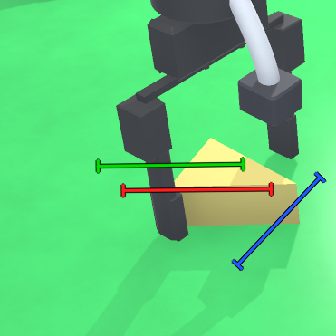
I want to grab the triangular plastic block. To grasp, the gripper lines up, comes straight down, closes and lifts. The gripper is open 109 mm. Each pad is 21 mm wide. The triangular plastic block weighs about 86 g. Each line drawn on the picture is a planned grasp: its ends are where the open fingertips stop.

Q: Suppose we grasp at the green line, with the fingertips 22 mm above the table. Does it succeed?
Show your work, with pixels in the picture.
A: Open fingertips: (98, 166) and (242, 164)
Way in: a finger hits the triangular plastic block at (241, 158).
Answer: No
